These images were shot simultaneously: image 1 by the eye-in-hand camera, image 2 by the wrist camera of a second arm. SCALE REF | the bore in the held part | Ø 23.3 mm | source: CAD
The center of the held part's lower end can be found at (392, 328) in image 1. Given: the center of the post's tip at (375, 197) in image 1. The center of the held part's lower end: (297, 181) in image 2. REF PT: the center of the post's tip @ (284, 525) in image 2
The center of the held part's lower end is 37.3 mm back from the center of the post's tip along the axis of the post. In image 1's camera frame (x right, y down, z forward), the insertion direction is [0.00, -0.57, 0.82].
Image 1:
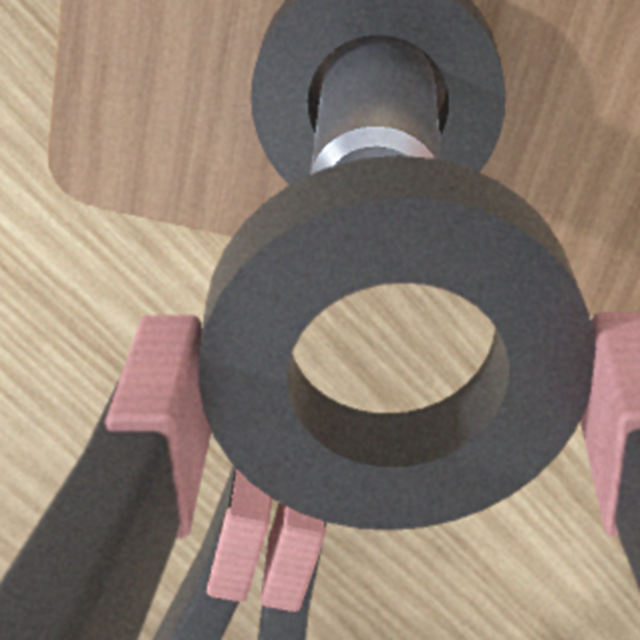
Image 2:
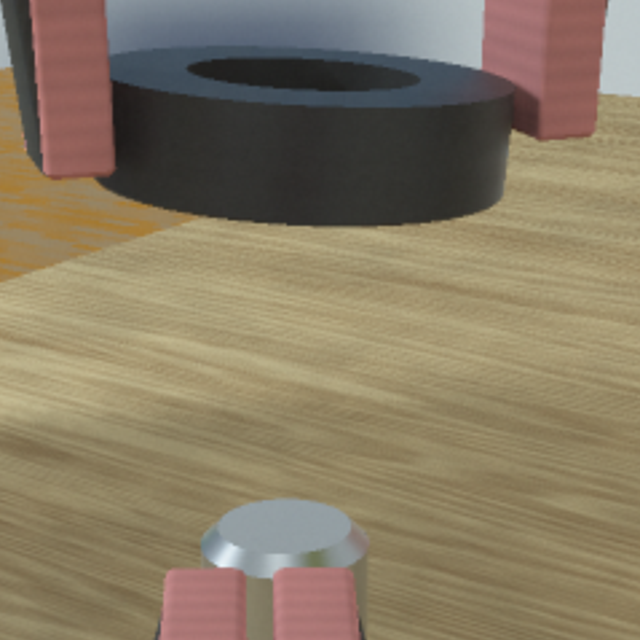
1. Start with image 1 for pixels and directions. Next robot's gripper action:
Tilt the held part's back end 4 deg to the left, pivoting on its leading end. Move the held part 0.0023 m to the left and 0.0015 m away from the viewer. Then guide it straight on.
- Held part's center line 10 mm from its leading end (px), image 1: (398, 378)
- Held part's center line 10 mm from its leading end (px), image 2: (303, 77)
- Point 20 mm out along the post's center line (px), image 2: (282, 352)
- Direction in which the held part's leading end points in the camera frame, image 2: [-0.04, 0.88, 0.47]
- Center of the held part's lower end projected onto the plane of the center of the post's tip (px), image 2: (299, 517)
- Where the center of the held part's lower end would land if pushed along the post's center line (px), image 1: (392, 187)
